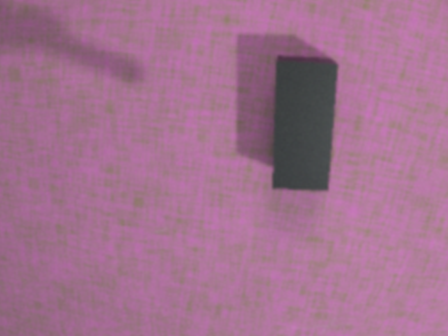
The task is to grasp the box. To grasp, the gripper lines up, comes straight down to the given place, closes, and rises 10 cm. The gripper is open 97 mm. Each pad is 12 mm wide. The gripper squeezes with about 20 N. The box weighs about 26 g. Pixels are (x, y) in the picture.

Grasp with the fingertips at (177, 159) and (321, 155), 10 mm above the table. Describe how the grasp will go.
A finger hits the box on the way in.
